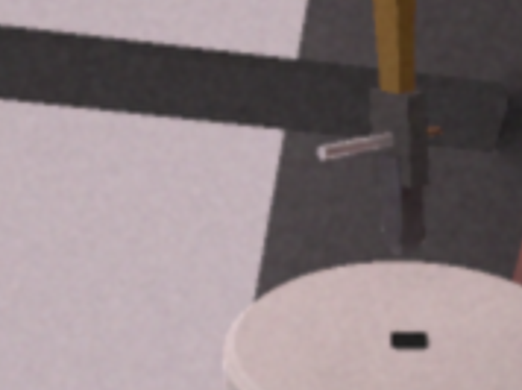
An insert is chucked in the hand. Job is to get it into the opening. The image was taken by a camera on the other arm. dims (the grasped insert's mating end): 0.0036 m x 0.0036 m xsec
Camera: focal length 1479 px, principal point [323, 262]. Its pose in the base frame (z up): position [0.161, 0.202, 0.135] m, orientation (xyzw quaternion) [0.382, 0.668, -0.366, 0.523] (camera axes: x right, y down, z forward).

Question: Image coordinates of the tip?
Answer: [404, 252]

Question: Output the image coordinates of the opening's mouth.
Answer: [409, 340]

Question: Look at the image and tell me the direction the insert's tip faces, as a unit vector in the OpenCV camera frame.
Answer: [0.05, 0.96, 0.29]

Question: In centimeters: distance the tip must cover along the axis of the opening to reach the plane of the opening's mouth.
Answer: 1.10 cm

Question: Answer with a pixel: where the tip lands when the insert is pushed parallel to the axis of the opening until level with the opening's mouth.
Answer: [400, 341]

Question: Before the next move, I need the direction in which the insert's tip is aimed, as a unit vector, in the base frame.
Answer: [0.97, 0.17, -0.19]

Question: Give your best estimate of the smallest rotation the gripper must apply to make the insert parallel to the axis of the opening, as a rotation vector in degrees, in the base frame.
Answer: [-1, -2, -10]

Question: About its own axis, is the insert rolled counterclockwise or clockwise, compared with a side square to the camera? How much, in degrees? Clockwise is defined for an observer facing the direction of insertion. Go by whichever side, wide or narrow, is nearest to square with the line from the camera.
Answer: Hard to tell from this view: probably between 21 deg counterclockwise and 62 deg counterclockwise. A closer look or another angle would help.

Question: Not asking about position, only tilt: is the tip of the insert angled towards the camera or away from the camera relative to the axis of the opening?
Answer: towards

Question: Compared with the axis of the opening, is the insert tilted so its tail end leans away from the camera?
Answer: yes

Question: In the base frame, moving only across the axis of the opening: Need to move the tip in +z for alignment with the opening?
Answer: no

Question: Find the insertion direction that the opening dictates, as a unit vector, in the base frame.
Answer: [0.99, 0.00, -0.15]

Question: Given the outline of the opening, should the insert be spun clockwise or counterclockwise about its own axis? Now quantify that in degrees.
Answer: Unclear from this view: probably between 51 deg clockwise and 10 deg clockwise. A closer look or another angle would help.

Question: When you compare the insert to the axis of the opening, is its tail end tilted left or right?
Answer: left

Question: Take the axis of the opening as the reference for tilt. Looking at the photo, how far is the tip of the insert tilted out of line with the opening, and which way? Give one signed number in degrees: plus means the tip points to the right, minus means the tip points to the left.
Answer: 4°
